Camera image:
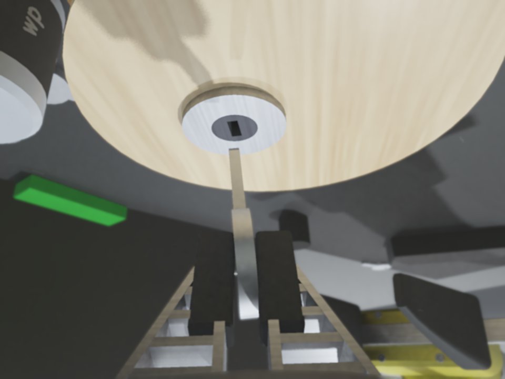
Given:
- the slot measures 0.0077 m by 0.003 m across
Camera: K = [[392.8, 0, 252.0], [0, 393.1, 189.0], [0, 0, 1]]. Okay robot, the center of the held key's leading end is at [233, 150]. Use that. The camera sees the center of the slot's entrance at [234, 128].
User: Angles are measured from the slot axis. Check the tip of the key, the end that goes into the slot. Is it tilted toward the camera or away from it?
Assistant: Away from it

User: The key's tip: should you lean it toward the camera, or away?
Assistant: toward

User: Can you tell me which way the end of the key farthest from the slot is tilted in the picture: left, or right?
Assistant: Right

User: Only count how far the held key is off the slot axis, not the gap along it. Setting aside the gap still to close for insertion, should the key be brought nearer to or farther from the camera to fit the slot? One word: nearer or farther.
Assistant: farther

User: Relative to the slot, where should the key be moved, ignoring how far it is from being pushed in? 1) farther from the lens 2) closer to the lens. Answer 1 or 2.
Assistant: 1

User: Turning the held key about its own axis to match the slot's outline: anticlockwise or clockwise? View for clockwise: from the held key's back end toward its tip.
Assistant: Anticlockwise
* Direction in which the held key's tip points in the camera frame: [-0.10, -0.81, 0.57]
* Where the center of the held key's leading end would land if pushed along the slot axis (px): [233, 114]
